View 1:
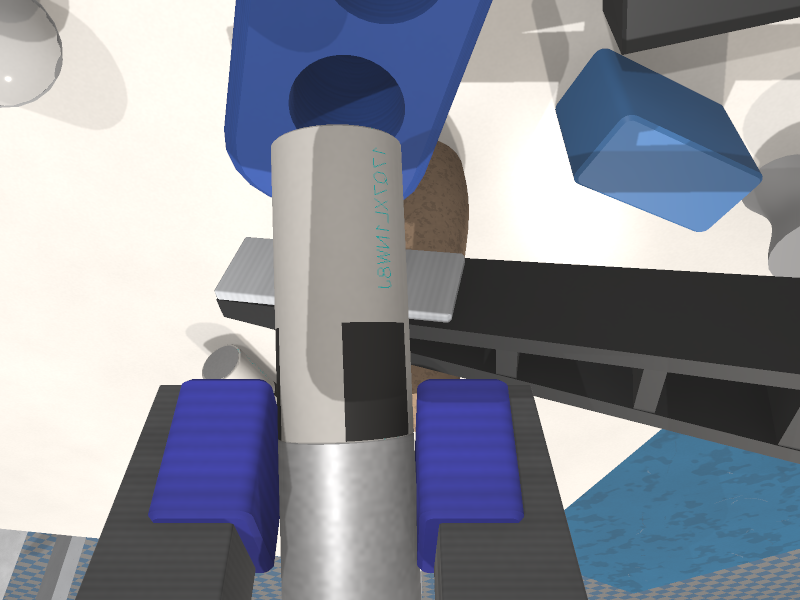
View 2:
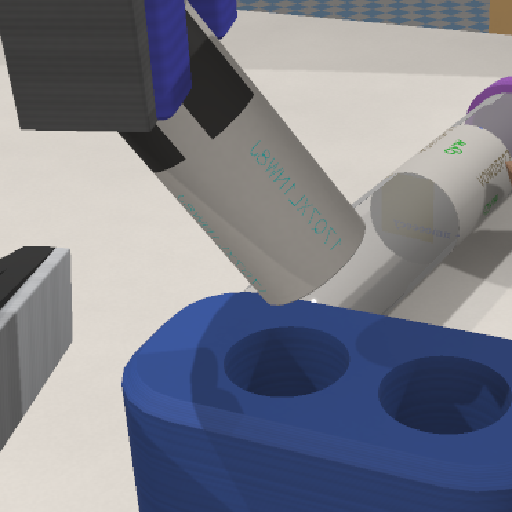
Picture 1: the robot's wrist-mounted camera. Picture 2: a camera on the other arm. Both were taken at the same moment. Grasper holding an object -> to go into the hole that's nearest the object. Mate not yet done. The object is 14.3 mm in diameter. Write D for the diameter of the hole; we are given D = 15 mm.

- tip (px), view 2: (316, 262)
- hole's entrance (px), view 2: (286, 360)
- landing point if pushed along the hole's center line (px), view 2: (319, 360)
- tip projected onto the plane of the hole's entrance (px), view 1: (343, 81)
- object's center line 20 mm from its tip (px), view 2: (203, 128)
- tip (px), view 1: (336, 146)
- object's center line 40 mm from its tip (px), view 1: (349, 517)
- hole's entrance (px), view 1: (347, 109)
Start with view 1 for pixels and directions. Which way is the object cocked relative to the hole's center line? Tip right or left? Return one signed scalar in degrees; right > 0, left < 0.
-7
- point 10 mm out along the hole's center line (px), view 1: (342, 157)
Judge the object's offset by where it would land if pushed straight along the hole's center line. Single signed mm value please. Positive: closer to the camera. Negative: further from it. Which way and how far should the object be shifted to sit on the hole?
-4
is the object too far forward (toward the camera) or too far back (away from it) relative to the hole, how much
too far forward, 4 mm
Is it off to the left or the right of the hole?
left
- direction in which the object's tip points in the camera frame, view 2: [0.59, 0.72, 0.35]
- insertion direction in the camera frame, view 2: [0.03, 0.89, 0.46]
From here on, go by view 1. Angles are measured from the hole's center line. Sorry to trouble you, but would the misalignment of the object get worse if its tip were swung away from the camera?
No
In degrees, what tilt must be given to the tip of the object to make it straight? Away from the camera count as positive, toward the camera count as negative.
+34°
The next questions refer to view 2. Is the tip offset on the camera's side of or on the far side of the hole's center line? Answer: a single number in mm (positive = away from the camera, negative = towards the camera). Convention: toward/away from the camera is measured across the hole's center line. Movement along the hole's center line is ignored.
0
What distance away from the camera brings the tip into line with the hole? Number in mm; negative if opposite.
0
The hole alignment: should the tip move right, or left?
left
